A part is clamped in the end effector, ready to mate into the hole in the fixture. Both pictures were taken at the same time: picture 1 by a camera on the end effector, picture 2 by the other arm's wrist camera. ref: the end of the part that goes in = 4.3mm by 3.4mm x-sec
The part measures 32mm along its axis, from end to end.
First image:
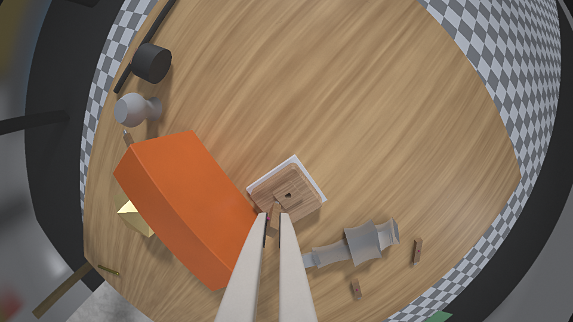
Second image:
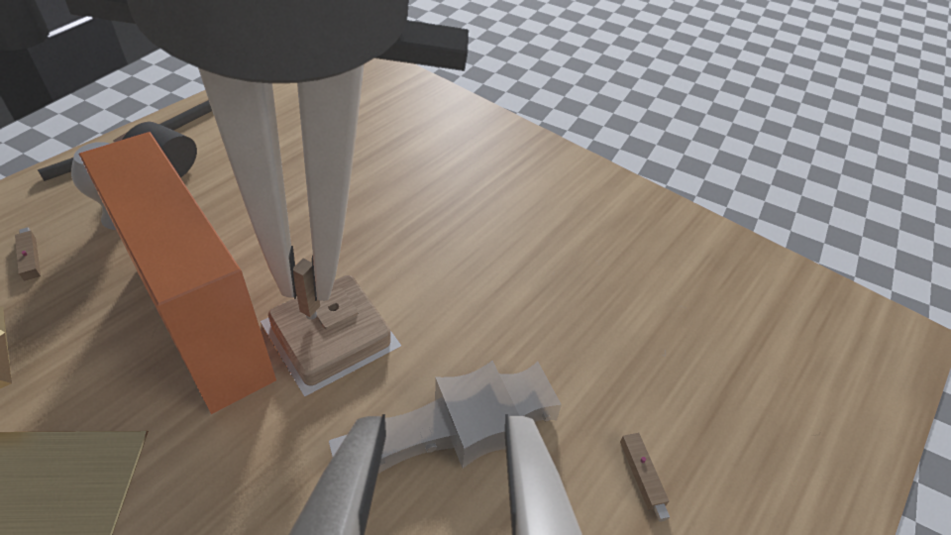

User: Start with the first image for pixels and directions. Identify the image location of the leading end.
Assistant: (276, 203)
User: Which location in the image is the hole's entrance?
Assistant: (287, 195)
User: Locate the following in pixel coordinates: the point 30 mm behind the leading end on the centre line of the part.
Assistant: (271, 229)
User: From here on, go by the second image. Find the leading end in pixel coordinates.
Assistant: (311, 315)
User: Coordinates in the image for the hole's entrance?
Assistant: (333, 306)
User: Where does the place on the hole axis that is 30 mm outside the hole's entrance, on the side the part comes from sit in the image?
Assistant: (328, 261)
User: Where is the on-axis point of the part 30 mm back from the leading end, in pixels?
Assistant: (303, 270)
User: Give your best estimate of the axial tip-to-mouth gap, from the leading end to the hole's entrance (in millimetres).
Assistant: 1.0 mm
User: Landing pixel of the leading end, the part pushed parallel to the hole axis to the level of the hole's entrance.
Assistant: (311, 316)
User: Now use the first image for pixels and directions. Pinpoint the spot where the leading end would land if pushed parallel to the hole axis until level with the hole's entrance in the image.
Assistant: (276, 203)
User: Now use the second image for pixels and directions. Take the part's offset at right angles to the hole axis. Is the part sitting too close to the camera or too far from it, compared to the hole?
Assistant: Too close
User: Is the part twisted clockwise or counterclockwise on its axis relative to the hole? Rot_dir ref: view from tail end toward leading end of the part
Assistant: Counterclockwise
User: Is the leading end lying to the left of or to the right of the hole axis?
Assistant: Left
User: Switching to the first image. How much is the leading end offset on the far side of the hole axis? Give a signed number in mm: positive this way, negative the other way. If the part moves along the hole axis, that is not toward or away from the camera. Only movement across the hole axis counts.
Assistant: 6.7
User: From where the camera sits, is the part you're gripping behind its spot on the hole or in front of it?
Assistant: Behind
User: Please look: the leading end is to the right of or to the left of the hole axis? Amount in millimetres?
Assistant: Left, 7.4 mm
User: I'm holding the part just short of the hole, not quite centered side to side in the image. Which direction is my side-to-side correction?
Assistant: Rightward.
